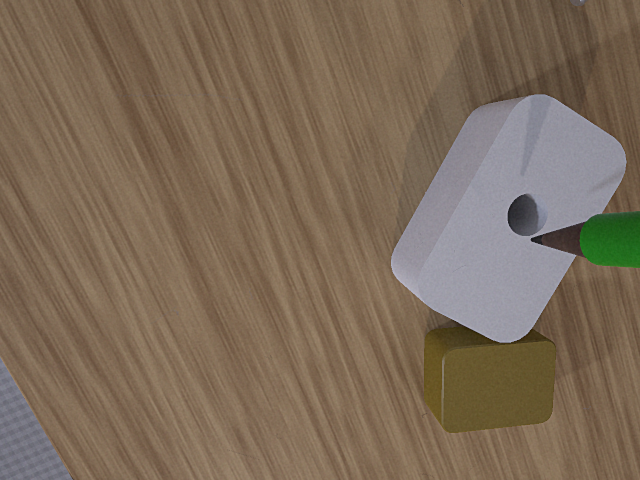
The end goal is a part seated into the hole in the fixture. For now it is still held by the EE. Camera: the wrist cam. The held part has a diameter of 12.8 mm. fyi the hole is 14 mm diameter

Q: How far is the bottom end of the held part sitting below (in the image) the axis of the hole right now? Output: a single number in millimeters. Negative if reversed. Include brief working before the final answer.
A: Leading end at (532, 239), hole at (527, 214)
Gap along the axis ≈ 13.3 mm
Pushed straight in, it lands at (509, 232)
Its miss has a component of 21.8 px down in the image
Scale that way ≈ 3.13 px/mm
Offset = 21.8 / 3.13 = 7.0 mm
Final answer: +7.0

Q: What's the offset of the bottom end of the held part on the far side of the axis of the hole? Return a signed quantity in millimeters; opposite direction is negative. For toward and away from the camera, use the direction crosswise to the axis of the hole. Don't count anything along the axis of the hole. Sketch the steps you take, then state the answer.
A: Leading end at (532, 239), hole at (527, 214)
Gap along the axis ≈ 13.3 mm
Pushed straight in, it lands at (509, 232)
Its miss has a component of 11.4 px closer to the camera
Scale that way ≈ 2.83 px/mm
Offset = 11.4 / 2.83 = 4.0 mm
Final answer: -4.0

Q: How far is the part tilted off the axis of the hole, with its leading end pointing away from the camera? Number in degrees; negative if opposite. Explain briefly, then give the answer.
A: Leading end at (532, 239)
30 mm back along its center line: (611, 239)
If it were straight, that would be at (601, 261)
The difference has a component of 3.6 px farther from the camera
At about 3.7 px/mm, that's 3.6 / 3.7 = 1.0 mm
Its back end leans asin(1.0 / 30) = 2° that way, so its leading end points closer to the camera
Final answer: -2
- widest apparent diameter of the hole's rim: 44 px
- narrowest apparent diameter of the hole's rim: 39 px
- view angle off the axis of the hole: 31°
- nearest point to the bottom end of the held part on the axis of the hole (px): (552, 220)
